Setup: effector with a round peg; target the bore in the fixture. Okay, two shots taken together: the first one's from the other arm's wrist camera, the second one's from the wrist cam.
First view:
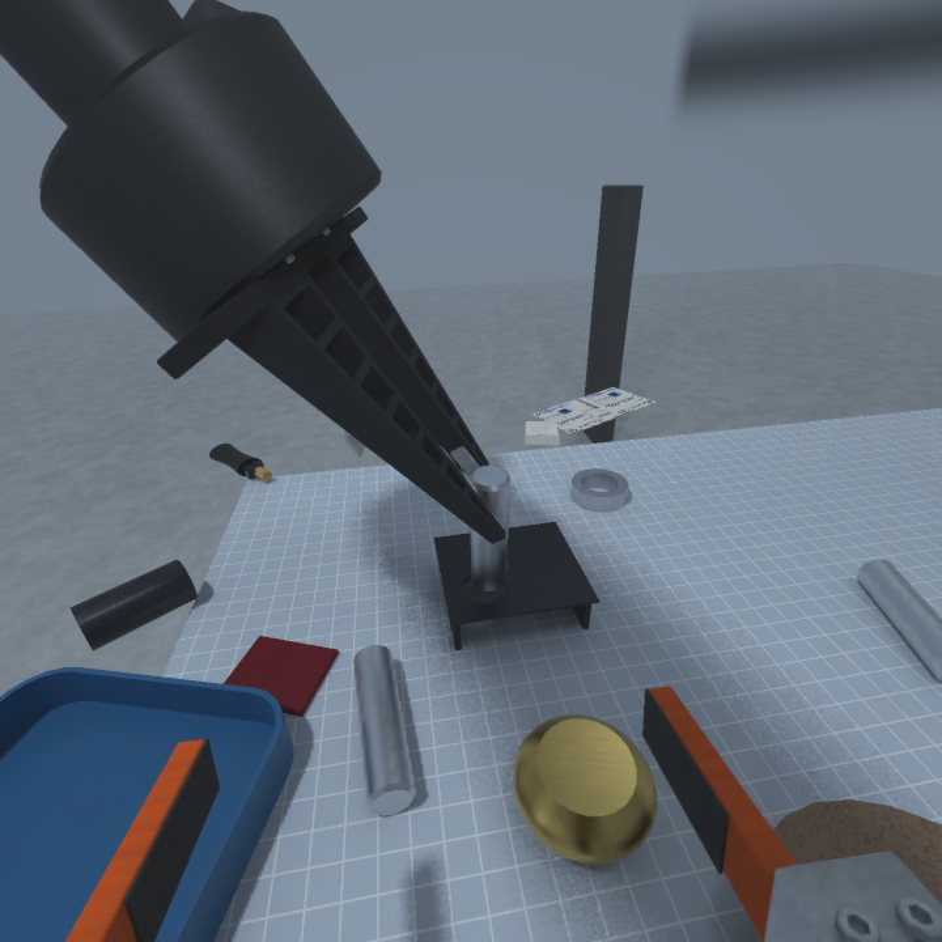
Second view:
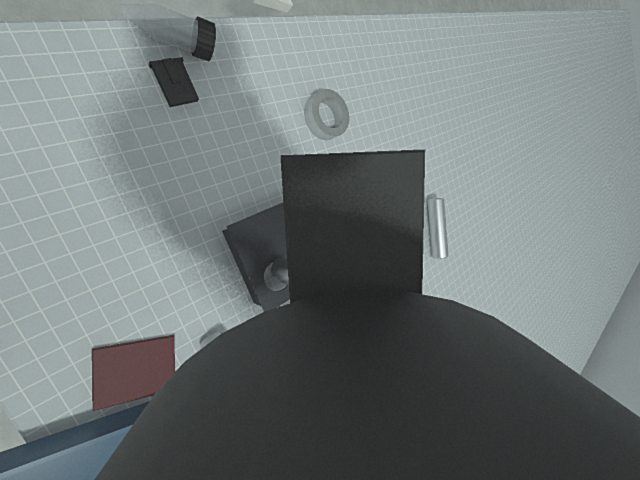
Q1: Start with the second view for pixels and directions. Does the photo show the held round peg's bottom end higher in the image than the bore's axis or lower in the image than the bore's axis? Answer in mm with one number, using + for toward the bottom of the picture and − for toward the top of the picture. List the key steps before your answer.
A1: Tip at [281, 268], bore at [278, 276]
Gap along the axis ≈ 1.1 mm
Pushed straight in, it lands at [280, 268]
Its miss has a component of 8.3 px toward the top of the picture
Scale that way ≈ 1.44 px/mm
Offset = 8.3 / 1.44 = 5.8 mm
=> -5.8
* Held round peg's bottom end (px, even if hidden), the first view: [488, 579]
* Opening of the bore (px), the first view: [482, 587]
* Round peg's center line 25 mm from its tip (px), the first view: [489, 543]
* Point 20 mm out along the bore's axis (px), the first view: [481, 555]
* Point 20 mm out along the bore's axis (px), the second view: [291, 279]
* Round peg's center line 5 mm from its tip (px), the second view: [284, 269]
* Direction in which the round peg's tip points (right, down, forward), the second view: [-0.60, -0.13, 0.79]
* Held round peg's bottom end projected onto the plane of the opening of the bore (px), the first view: [488, 580]
